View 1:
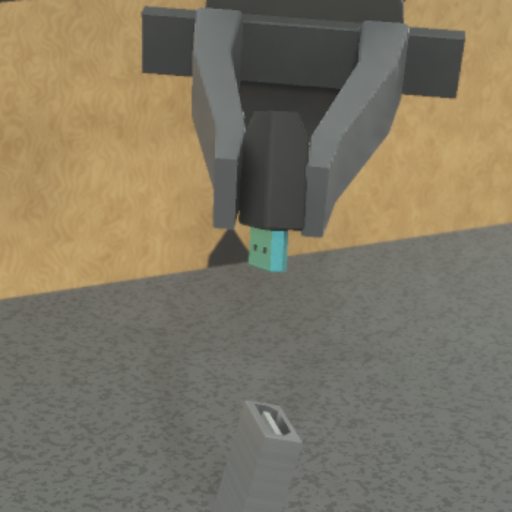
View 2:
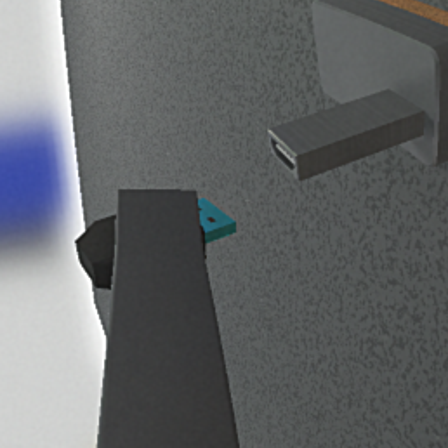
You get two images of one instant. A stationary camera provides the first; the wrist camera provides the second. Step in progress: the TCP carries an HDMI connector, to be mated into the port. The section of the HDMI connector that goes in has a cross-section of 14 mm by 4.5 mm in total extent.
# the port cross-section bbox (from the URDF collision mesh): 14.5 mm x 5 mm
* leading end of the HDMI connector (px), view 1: x=268, y=268
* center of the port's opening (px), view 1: x=273, y=419
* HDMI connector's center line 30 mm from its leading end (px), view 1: x=275, y=129
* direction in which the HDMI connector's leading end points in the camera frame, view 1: [-0.04, 0.99, 0.15]
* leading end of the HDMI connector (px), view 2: x=220, y=217
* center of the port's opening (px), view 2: x=282, y=154
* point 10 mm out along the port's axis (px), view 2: x=250, y=166
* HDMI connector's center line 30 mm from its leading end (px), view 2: x=101, y=258
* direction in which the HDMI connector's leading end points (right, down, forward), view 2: [0.91, -0.30, 0.27]
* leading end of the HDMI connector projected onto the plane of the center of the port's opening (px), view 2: x=318, y=180
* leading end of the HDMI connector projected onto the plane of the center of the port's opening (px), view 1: x=237, y=378
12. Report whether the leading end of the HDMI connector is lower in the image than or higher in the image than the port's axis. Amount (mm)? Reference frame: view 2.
lower, 10 mm
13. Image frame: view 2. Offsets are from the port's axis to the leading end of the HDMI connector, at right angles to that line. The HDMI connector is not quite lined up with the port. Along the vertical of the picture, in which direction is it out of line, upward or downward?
Downward
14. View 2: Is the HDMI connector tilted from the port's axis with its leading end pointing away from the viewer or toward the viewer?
away
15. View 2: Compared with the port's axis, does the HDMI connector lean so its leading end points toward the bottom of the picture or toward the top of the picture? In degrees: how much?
down, 1 degree
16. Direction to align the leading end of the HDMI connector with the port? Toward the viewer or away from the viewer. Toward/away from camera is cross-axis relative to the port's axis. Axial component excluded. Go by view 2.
away
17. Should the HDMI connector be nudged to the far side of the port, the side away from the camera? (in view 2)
Yes
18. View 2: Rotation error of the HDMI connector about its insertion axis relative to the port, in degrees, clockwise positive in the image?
-4
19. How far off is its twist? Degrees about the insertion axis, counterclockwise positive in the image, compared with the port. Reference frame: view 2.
+4
